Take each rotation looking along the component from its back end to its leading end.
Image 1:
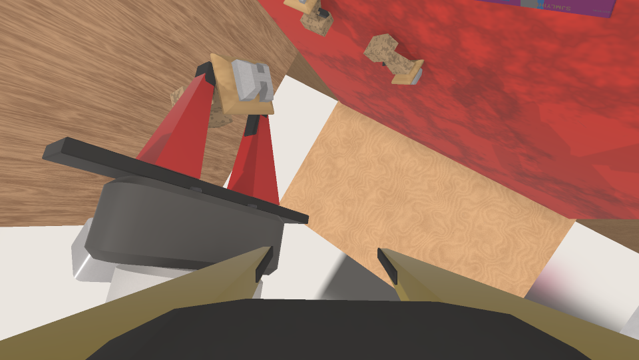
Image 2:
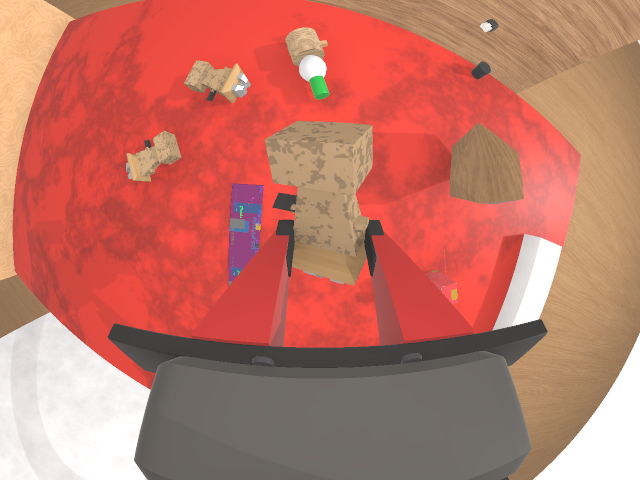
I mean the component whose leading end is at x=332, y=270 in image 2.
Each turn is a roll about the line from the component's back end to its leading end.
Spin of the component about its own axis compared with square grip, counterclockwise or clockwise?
Clockwise
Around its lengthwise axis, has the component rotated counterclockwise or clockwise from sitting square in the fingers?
Clockwise
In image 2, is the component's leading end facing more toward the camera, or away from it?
Away
